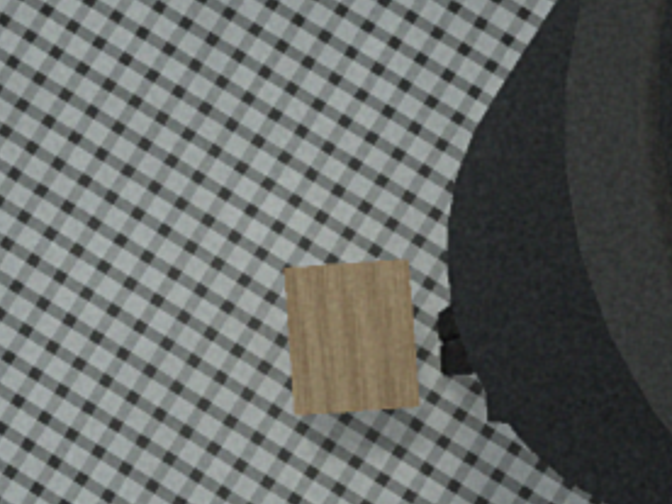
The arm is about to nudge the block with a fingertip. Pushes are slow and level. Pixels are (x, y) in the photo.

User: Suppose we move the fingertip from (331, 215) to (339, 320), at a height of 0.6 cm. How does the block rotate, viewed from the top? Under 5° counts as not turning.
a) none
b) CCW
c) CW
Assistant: a
